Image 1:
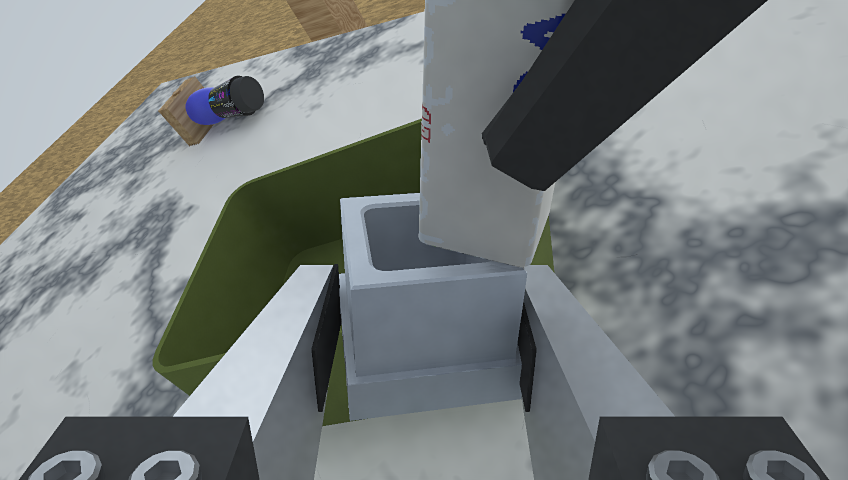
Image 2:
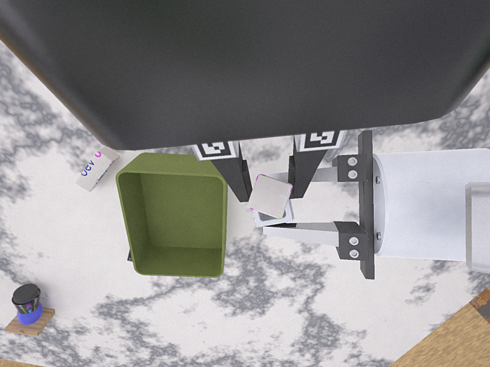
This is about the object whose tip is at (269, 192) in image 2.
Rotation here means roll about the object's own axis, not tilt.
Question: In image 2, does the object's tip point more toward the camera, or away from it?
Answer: Away

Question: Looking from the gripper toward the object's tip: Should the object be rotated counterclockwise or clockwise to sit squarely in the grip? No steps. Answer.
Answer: Counterclockwise

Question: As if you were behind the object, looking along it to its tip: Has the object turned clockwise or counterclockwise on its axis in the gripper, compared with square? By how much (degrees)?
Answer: 23° clockwise

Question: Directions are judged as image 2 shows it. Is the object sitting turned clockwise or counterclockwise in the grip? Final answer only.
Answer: Clockwise

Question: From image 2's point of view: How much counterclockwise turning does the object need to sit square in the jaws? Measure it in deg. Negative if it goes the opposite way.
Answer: 23
